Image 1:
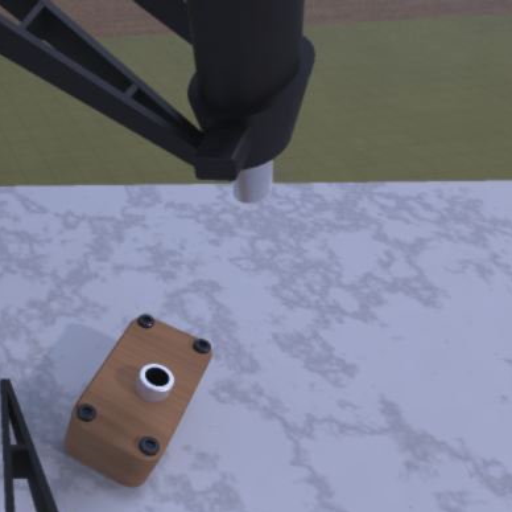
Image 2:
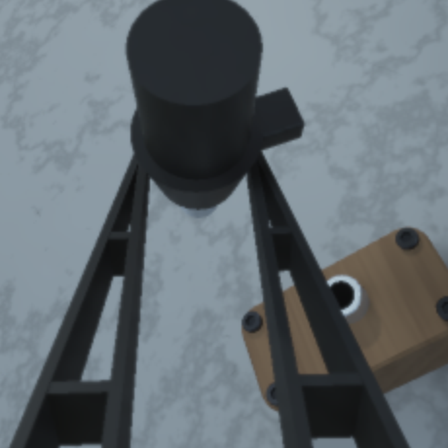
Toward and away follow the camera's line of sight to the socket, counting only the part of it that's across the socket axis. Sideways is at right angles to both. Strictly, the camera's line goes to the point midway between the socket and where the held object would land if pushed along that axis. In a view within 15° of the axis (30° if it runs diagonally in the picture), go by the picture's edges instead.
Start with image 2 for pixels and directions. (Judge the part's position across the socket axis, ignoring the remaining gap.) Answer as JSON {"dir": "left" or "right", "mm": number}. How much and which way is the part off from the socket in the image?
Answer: {"dir": "left", "mm": 6}
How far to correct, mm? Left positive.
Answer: -6 mm
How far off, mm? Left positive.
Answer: 6 mm
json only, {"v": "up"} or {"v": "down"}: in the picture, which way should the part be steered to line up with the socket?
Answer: {"v": "up"}
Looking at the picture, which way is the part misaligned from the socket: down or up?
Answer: Down
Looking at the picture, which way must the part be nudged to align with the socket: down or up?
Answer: Up
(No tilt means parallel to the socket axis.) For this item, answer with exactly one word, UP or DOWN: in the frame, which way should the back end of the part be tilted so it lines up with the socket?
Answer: UP
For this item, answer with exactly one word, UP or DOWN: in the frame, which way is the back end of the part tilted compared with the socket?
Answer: DOWN
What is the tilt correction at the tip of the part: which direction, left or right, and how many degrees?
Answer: Right, 29°
